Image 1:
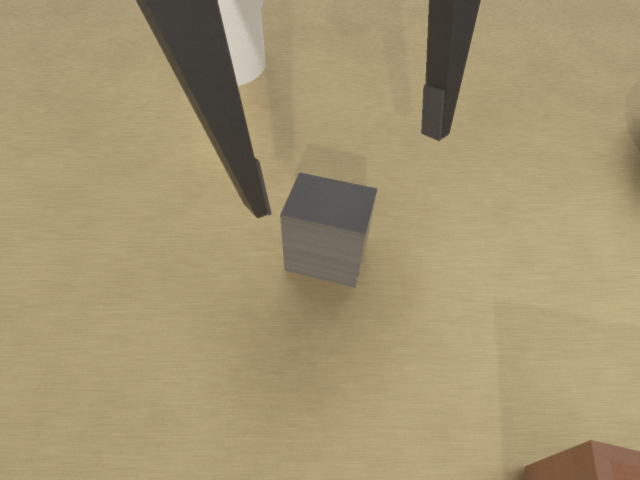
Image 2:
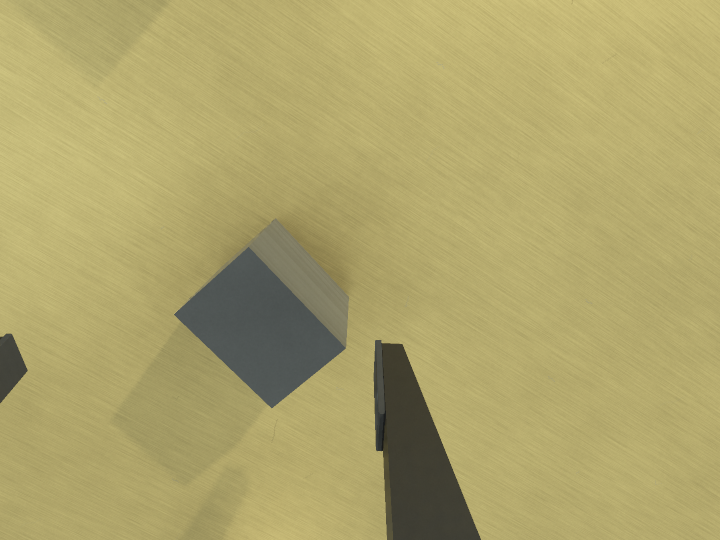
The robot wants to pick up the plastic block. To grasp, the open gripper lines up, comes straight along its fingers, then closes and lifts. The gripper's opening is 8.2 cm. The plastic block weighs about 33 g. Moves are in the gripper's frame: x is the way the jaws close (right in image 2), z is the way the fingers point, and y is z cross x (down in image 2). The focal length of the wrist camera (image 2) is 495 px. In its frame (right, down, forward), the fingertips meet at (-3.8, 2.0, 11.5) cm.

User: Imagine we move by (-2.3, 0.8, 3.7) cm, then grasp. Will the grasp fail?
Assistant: Yes.
